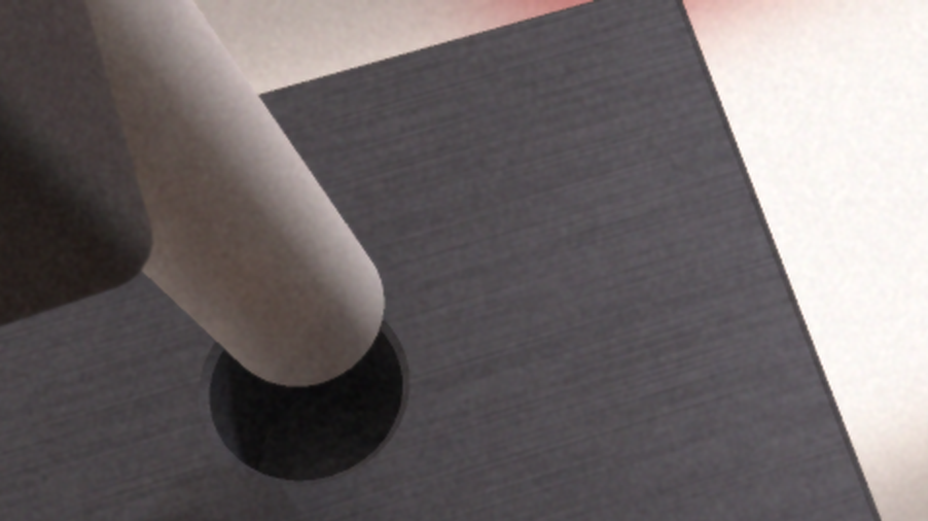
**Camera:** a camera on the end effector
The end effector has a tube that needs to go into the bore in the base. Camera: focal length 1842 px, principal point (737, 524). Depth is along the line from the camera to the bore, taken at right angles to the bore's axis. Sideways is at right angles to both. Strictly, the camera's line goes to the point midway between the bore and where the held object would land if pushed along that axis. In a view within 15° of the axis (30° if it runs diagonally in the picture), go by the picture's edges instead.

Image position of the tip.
(301, 306)
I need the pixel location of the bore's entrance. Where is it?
(304, 386)
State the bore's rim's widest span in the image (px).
196
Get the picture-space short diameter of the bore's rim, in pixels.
176
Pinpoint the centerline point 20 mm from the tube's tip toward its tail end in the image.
(203, 191)
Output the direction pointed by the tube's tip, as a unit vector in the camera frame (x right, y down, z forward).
[0.04, 0.20, 0.98]
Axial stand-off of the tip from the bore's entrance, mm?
14.1 mm
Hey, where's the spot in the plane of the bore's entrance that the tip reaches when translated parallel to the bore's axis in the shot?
(341, 387)
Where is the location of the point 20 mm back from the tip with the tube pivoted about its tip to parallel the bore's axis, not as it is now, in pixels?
(227, 154)
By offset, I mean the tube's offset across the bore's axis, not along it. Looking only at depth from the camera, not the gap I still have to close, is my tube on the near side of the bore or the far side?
It's on the near side.
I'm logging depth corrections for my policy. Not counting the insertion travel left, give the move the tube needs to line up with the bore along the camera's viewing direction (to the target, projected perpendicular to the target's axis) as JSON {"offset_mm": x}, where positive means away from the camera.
{"offset_mm": 1.3}
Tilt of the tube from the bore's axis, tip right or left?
Right
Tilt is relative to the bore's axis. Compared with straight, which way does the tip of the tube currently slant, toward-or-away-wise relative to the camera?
Away from the camera
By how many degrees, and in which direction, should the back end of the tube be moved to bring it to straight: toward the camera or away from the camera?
4°, away from the camera
